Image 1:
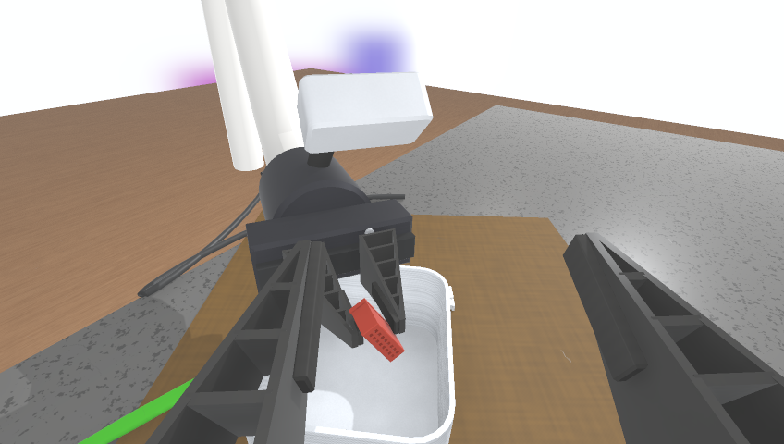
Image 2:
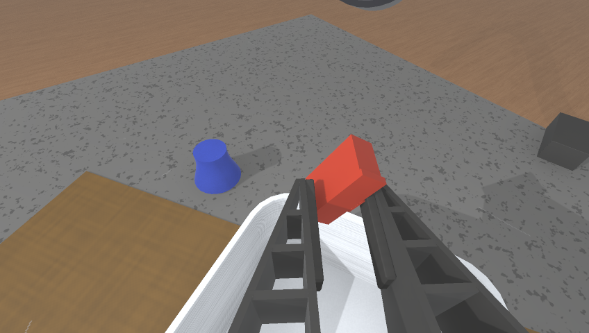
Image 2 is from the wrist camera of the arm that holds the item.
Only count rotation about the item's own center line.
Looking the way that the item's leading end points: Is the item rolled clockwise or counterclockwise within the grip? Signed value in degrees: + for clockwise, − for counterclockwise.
+31

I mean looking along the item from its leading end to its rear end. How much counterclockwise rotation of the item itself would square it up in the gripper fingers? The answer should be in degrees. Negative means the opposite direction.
-31

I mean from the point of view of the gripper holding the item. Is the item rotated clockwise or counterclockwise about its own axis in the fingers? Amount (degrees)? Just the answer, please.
31° clockwise
